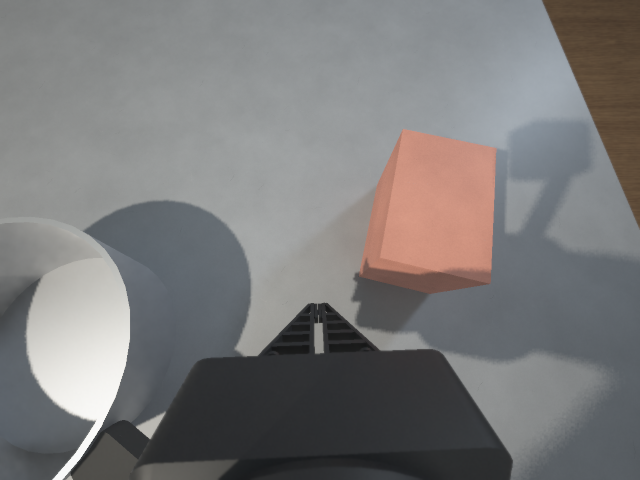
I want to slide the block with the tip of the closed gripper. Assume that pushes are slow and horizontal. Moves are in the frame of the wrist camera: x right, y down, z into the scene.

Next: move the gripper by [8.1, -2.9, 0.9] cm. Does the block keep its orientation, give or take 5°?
No.

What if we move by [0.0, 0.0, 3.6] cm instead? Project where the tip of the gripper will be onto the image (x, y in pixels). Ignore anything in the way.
[318, 293]
